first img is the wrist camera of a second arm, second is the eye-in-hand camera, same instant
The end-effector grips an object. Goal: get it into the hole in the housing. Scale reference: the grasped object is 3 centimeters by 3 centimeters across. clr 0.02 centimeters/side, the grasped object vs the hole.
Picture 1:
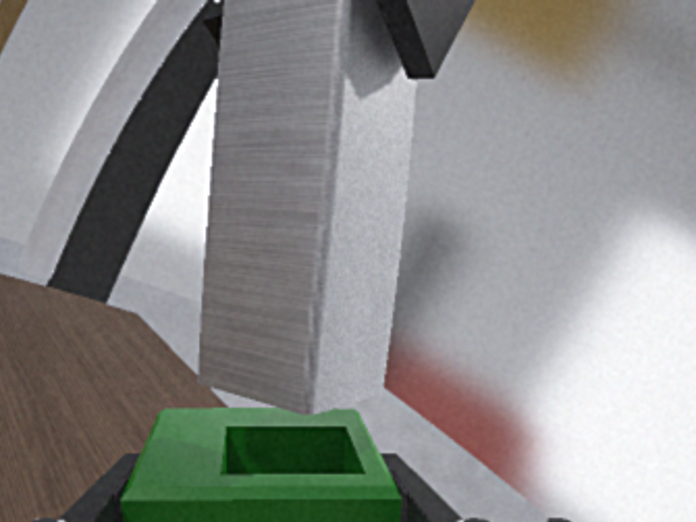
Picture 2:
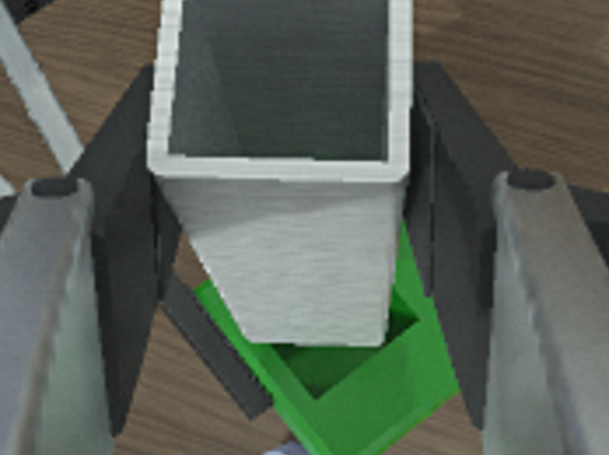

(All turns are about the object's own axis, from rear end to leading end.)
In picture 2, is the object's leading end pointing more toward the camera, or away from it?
Away

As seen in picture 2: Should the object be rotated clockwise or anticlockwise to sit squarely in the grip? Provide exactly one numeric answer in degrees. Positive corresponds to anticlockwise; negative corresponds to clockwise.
4
